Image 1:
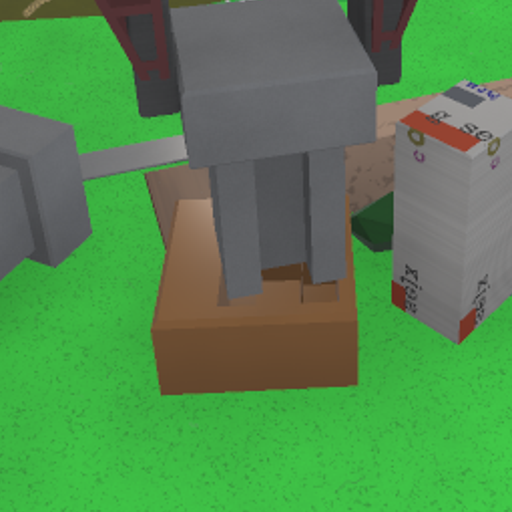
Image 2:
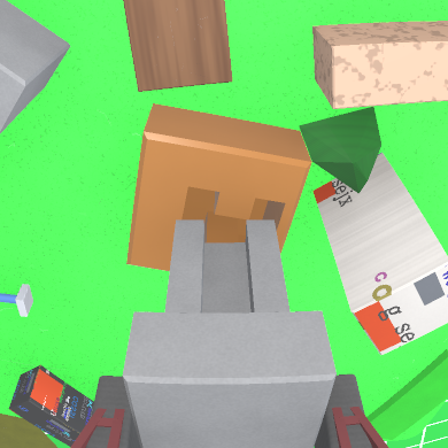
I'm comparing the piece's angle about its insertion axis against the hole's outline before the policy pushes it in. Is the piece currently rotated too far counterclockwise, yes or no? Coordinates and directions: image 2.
Yes.

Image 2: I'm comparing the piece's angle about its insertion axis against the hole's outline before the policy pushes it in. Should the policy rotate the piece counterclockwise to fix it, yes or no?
No.

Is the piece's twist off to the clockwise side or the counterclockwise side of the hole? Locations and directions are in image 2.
counterclockwise

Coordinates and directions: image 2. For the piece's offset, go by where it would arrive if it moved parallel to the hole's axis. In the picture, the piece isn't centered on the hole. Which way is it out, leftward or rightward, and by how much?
Leftward, 1.1 mm

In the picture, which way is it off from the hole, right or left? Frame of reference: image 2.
left

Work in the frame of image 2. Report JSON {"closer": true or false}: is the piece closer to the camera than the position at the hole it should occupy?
{"closer": false}
